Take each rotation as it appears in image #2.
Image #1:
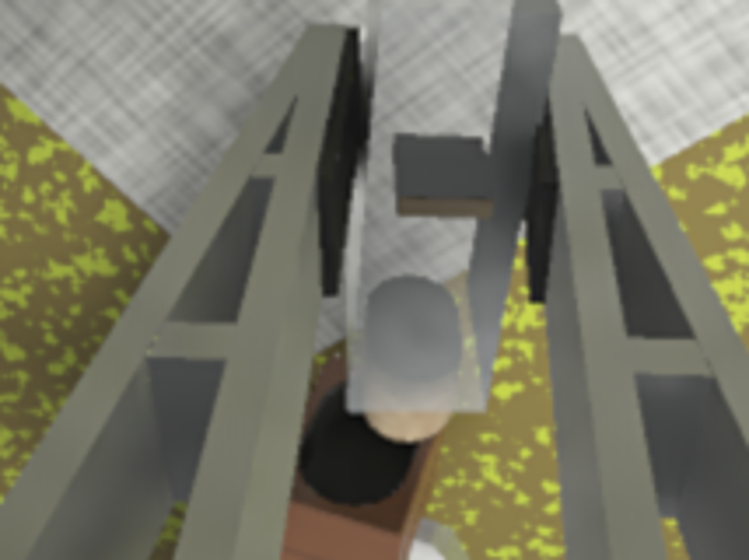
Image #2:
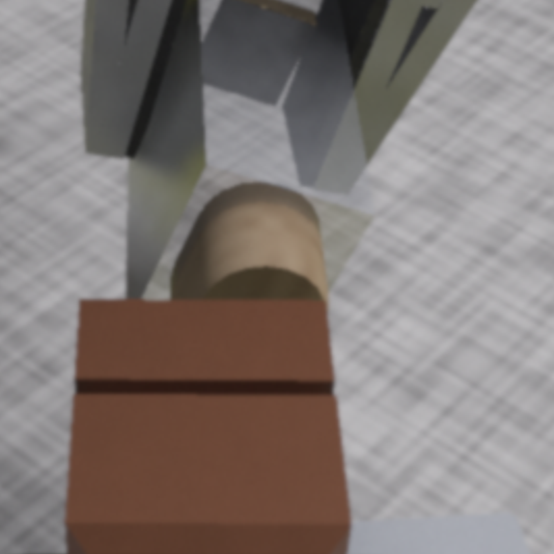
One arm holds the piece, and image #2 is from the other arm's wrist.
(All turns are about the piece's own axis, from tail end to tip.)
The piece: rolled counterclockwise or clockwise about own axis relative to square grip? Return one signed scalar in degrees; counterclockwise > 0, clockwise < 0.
-6
